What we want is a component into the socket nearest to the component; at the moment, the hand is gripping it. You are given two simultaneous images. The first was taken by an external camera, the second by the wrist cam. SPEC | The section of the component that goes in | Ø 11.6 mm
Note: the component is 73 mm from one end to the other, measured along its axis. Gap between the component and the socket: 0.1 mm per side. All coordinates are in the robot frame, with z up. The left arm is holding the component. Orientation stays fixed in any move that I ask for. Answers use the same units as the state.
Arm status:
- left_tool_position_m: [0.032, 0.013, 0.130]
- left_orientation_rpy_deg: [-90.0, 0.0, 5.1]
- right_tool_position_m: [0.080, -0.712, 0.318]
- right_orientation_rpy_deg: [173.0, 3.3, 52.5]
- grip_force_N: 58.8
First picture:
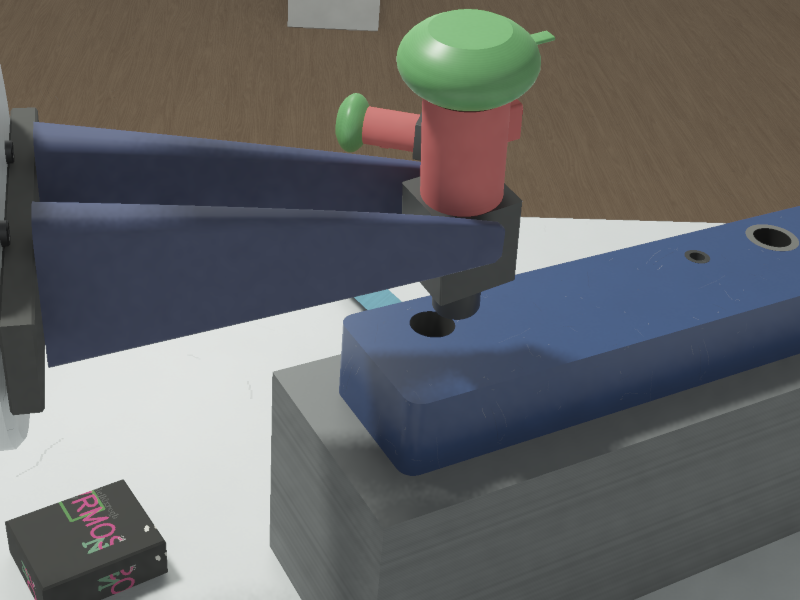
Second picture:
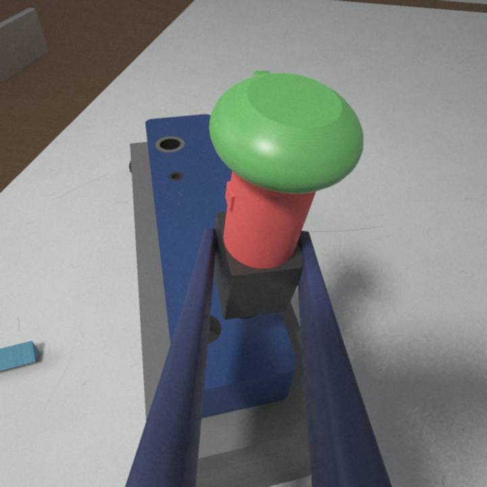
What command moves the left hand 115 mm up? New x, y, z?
[0.032, 0.013, 0.245]
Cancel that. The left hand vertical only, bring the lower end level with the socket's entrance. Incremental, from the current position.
[0.000, 0.000, -0.015]
